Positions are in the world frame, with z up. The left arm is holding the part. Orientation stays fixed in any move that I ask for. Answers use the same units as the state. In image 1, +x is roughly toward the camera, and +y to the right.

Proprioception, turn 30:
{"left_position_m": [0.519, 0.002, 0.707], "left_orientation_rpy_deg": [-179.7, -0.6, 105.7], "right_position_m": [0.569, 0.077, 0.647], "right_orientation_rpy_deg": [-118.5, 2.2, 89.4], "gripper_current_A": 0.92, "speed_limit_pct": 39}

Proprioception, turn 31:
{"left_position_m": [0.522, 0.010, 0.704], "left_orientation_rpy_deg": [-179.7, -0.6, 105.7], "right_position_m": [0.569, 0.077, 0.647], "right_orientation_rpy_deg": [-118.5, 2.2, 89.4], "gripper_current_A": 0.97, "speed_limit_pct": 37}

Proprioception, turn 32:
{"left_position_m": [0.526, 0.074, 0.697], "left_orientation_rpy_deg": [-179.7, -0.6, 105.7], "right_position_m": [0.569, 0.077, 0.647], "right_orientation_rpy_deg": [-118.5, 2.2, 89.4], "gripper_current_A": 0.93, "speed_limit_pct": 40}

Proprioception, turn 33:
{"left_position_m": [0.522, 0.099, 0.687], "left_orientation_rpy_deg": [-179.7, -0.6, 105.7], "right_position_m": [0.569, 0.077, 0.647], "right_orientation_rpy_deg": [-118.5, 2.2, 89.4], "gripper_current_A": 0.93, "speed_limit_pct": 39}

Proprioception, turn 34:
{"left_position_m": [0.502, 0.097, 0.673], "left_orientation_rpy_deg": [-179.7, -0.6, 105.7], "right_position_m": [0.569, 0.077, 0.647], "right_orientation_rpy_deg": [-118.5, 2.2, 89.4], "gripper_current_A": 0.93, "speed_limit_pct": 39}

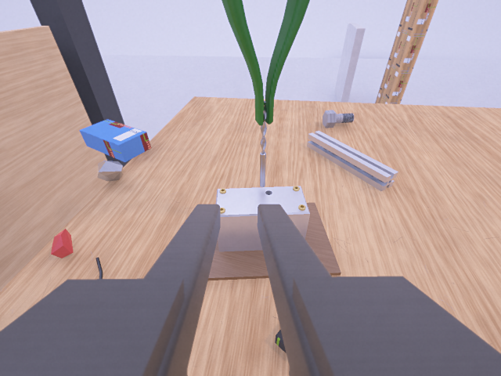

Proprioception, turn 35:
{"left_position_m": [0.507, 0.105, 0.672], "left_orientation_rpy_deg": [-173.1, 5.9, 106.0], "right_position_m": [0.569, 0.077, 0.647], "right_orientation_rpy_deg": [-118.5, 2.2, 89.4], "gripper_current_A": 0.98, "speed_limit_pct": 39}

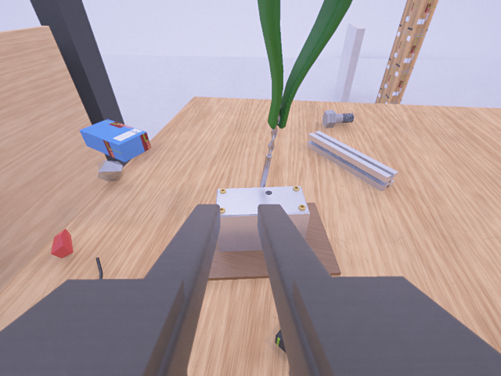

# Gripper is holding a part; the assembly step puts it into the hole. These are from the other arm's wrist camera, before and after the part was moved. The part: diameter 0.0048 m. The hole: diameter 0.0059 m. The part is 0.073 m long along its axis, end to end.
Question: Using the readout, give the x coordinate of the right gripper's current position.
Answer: 0.569 m

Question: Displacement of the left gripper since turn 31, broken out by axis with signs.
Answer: [-0.015, 0.095, -0.032]
